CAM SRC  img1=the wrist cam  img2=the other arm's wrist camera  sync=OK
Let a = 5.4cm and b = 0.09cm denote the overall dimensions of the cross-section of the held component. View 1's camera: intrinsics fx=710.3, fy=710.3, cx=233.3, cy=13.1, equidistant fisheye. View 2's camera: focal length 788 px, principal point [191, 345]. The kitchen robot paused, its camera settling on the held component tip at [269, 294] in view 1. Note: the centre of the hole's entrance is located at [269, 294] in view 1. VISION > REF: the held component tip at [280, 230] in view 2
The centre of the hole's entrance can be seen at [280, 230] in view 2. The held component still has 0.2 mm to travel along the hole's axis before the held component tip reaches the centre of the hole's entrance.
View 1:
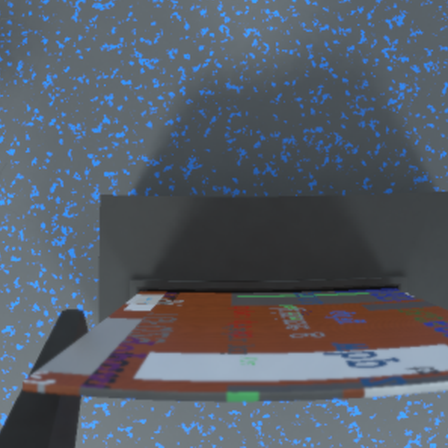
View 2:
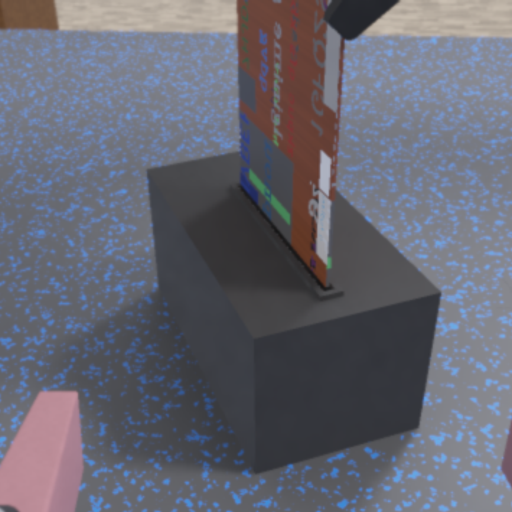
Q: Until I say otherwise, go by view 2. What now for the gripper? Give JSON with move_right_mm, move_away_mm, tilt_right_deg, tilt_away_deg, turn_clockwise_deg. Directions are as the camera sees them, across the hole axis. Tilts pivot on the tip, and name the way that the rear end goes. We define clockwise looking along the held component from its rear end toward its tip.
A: {"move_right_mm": 0.0, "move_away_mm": 0.1, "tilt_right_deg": 0, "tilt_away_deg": 0, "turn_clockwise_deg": 0}
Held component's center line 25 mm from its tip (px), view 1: [276, 310]
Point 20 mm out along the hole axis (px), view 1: [275, 306]
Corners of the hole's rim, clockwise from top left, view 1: [140, 288], [396, 285], [396, 294], [140, 297]
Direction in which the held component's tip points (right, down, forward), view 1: [0.00, 0.28, 0.96]
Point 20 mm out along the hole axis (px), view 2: [281, 155]
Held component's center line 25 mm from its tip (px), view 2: [281, 134]
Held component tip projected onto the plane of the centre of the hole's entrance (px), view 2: [280, 230]
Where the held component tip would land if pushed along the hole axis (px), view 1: [269, 294]
